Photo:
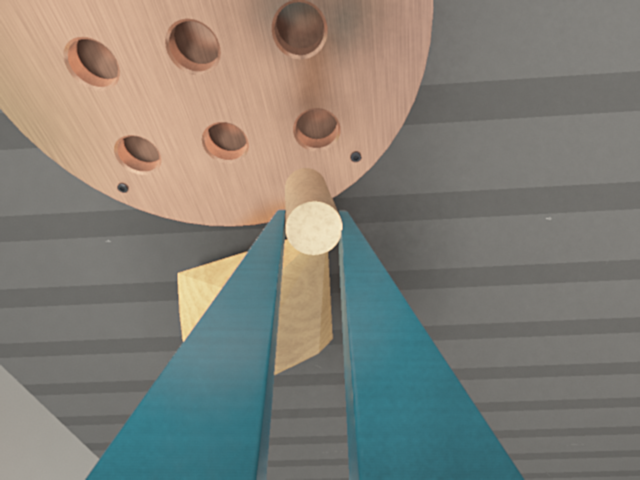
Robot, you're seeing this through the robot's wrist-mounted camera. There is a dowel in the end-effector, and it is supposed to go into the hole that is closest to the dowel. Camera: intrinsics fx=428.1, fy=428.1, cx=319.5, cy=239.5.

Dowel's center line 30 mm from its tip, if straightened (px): [303, 256]
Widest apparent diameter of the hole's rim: 43 px
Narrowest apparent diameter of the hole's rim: 39 px
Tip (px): [305, 188]
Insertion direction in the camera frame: [0.00, -0.67, 0.74]
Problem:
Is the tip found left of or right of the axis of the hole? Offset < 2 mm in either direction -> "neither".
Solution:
Left
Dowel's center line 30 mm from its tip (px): [311, 218]
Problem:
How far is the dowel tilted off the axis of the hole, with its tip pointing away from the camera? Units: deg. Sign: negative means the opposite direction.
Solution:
22
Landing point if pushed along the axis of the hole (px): [307, 141]
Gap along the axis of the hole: 29.4 mm
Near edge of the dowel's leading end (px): [305, 167]
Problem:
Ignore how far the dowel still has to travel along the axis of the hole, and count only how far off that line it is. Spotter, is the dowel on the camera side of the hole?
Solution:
No
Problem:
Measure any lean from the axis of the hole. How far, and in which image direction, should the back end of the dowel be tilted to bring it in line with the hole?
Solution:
4° to the left
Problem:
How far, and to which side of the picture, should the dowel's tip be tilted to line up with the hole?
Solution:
4° to the right
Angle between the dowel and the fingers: 21°
